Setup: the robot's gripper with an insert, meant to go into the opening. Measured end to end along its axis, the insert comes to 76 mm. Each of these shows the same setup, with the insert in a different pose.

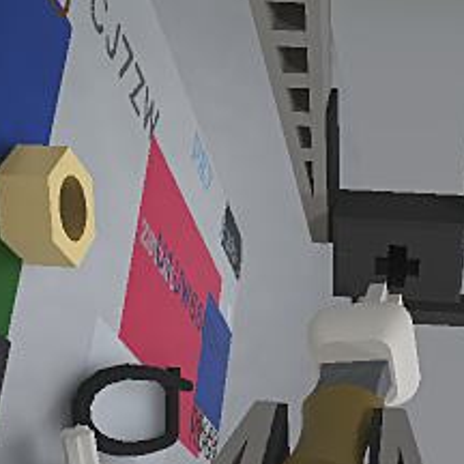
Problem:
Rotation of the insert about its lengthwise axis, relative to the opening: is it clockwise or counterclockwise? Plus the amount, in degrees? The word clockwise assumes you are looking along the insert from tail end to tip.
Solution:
10.9 degrees counterclockwise

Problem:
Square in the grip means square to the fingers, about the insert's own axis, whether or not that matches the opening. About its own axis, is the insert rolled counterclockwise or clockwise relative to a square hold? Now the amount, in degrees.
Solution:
10.8 degrees counterclockwise

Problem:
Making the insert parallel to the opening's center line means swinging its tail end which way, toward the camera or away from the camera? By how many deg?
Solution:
1.5 degrees away

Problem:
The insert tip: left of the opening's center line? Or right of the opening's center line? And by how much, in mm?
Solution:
3.1 mm left

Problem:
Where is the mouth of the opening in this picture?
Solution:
(396, 266)

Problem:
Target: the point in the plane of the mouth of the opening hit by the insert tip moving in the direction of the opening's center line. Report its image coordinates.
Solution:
(383, 284)

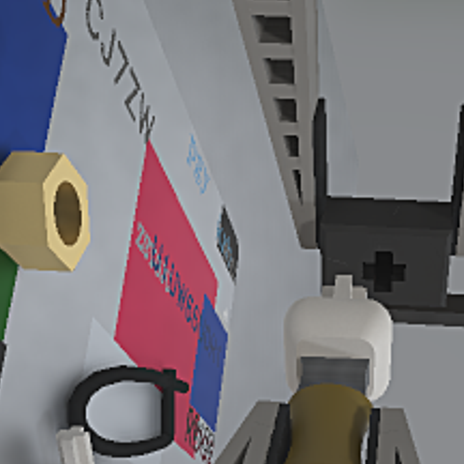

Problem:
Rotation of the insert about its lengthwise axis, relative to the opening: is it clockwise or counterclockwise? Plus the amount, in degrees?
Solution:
0.0 degrees

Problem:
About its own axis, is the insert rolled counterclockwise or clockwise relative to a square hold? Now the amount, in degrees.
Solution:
0.0 degrees

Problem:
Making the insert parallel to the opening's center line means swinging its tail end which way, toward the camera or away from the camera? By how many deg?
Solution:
0.0 degrees

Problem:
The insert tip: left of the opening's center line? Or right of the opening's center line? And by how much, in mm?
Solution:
9.1 mm left

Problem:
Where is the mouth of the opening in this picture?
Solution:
(383, 272)

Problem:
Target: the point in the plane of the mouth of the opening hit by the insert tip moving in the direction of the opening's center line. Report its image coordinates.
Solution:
(348, 270)

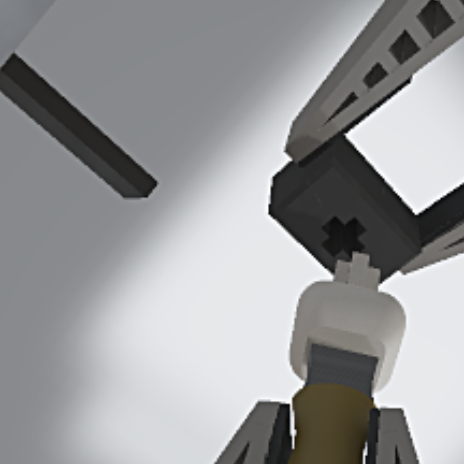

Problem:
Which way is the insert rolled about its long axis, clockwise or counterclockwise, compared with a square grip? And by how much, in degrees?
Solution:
10.7 degrees clockwise

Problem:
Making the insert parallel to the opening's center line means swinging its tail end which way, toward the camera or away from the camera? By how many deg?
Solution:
0.2 degrees toward

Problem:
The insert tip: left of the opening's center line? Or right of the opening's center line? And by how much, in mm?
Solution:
3.1 mm right

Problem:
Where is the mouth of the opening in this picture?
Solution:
(343, 237)

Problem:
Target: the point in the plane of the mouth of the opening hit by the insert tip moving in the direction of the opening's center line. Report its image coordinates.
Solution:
(356, 249)

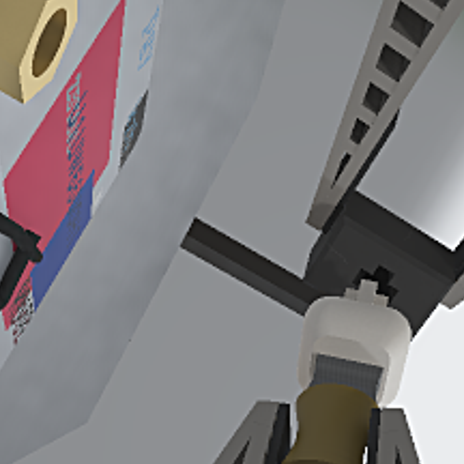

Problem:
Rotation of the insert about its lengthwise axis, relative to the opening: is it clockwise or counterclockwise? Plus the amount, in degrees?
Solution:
21.4 degrees counterclockwise

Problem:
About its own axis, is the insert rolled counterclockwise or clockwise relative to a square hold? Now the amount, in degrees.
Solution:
8.4 degrees clockwise

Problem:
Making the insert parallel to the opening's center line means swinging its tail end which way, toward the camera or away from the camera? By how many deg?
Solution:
1.2 degrees away

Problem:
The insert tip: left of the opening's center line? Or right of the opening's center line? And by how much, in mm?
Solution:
1.9 mm left

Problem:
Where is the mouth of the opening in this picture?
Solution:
(375, 286)

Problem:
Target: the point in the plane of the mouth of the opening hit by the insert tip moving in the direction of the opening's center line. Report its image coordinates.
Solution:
(368, 281)

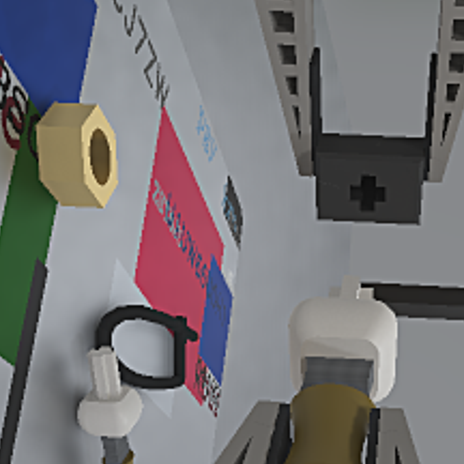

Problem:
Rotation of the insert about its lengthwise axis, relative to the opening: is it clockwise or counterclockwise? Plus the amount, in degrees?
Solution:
0.0 degrees

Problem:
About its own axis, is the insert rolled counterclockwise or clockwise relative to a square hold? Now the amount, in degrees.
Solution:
0.0 degrees

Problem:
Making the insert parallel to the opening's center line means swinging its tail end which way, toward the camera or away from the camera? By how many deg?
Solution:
0.0 degrees

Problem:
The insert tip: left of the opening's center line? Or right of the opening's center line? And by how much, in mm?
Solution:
0.0 mm

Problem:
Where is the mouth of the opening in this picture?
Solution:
(367, 193)

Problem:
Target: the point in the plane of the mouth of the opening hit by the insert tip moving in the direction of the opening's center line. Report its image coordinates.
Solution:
(367, 193)
